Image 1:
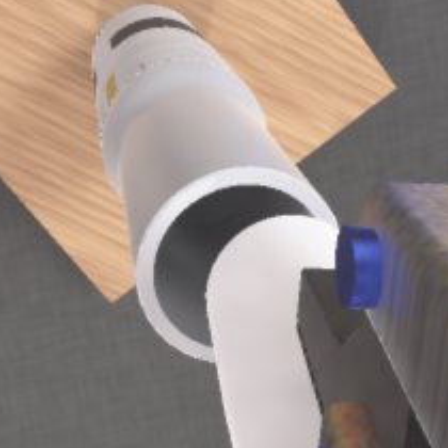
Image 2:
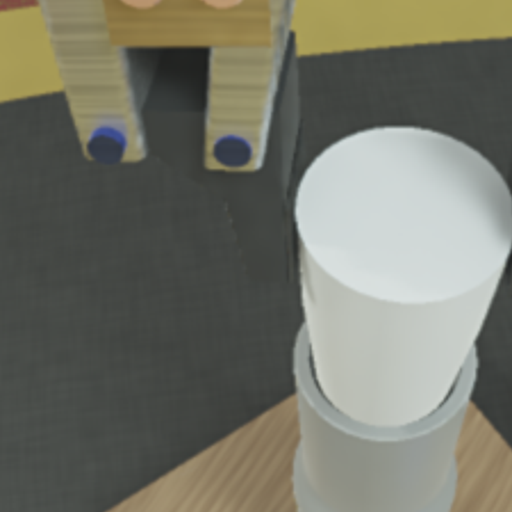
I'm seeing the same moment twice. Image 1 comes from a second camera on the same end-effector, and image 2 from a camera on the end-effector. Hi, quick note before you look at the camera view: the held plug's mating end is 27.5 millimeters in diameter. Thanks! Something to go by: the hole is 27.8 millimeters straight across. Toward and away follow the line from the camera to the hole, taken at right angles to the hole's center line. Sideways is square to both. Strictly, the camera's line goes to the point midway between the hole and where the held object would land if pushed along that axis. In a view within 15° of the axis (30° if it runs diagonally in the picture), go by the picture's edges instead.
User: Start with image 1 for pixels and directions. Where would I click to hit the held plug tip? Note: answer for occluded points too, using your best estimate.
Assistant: [285, 291]
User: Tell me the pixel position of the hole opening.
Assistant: [242, 268]
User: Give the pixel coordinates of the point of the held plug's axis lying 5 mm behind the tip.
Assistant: [295, 309]
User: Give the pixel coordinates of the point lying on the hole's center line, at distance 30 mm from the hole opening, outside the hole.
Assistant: [302, 402]
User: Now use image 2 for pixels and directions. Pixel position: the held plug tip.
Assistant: [384, 363]
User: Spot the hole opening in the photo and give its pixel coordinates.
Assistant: [385, 355]
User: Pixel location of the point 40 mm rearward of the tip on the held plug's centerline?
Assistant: [405, 221]
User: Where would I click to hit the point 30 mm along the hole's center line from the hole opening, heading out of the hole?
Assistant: [394, 260]
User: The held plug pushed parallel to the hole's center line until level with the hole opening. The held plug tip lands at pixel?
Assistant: [383, 380]
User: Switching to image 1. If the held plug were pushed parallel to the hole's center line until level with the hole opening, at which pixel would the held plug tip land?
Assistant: [273, 269]
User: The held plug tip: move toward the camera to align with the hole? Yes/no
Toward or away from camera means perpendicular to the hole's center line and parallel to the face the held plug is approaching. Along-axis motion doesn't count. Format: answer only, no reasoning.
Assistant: yes
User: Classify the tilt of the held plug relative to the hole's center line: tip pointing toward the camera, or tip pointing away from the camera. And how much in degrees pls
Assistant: away, 1 degree
